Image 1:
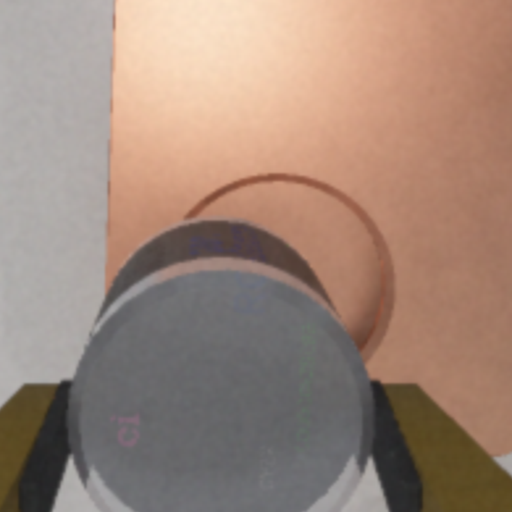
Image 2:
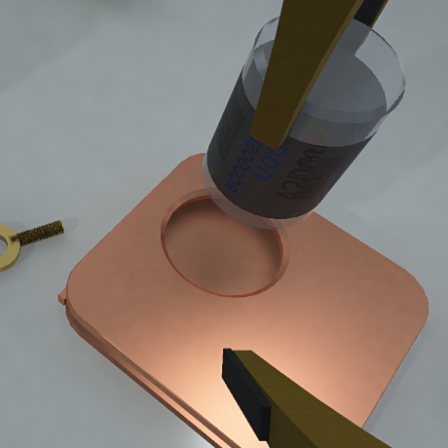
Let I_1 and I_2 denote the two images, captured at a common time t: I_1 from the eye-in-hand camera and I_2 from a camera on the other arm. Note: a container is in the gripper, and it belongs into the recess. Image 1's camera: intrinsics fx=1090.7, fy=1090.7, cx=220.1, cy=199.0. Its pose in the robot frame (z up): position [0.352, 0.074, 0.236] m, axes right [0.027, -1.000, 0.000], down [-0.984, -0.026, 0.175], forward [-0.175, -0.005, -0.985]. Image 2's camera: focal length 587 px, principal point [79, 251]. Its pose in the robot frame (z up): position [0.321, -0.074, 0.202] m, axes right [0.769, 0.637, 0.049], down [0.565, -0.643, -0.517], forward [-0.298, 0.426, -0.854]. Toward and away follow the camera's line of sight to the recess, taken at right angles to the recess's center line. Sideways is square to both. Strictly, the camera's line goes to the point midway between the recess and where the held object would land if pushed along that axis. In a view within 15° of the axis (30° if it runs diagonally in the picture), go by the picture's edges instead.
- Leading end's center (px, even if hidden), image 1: [215, 325]
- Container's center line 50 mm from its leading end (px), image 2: [319, 79]
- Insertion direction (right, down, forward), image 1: [0.00, -0.17, 0.98]
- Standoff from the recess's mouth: 23.2 mm
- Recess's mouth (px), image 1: [276, 291]
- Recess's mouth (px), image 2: [225, 239]
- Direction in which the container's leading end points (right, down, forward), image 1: [-0.02, -0.12, 0.99]
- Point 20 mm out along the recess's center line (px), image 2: [239, 209]
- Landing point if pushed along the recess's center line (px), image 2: [240, 217]
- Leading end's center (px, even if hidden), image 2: [258, 181]
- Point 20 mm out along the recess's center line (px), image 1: [281, 318]
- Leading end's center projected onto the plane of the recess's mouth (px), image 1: [216, 293]
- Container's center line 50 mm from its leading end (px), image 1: [220, 408]
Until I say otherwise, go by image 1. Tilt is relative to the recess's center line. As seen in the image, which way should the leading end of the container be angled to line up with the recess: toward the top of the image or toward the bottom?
top
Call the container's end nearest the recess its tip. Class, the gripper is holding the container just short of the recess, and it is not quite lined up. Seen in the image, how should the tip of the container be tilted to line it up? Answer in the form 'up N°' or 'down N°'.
up 3°
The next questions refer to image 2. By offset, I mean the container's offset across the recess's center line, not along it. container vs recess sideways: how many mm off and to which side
1.5 mm, right
